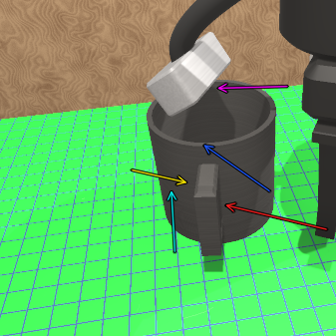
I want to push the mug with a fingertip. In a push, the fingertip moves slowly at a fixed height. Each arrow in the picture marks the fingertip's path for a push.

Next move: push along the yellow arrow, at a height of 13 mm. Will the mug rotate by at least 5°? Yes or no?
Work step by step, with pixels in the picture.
The push goes from (131, 170) to (185, 182).
In the picture, it goes mostly right.
The center of mass is at (215, 172). Projected to the push's height, it's at (217, 194).
The push's line passes through the center of mass.
Pushing right, through the center of mass, slides it with almost no turn.
Answer: No
